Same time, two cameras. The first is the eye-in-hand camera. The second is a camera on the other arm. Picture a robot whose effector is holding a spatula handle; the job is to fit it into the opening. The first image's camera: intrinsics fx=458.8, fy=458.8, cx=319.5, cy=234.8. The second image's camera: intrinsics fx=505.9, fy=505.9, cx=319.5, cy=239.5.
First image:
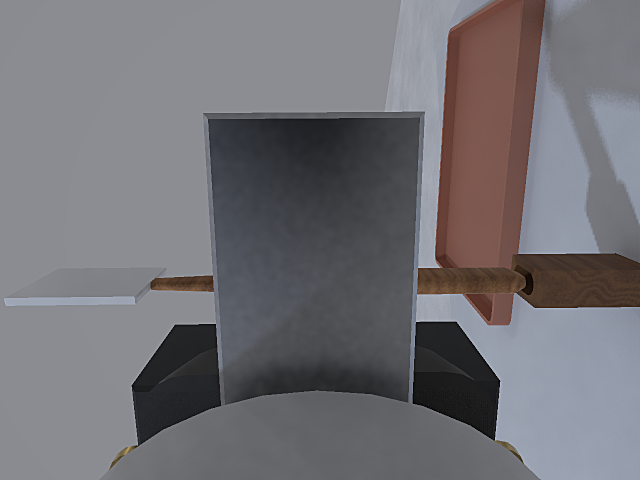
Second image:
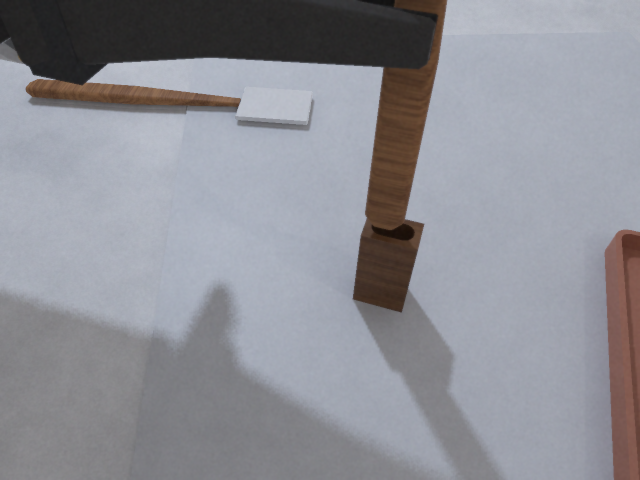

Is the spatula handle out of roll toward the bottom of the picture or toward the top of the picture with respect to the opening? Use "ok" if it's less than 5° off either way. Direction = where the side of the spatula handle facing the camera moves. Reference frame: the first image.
ok

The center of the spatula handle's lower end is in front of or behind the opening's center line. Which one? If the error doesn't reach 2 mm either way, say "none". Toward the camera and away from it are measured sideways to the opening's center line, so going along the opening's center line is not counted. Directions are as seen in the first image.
In front

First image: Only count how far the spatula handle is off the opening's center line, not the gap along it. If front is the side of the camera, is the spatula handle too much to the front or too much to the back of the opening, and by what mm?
Too much to the front, 3.7 mm.
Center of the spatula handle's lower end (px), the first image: [520, 279]
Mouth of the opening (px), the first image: [523, 279]
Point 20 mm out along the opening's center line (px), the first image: [465, 280]
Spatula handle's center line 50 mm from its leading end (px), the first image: [372, 281]
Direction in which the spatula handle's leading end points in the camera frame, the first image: [1.00, -0.01, 0.01]
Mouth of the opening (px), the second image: [393, 229]
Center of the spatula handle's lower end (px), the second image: [383, 224]
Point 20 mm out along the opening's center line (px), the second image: [401, 186]
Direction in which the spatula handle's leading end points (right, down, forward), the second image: [-0.02, 0.67, 0.74]
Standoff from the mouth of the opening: 2.6 mm
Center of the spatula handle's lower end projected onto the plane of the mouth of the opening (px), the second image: [382, 229]
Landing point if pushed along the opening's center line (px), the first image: [528, 279]
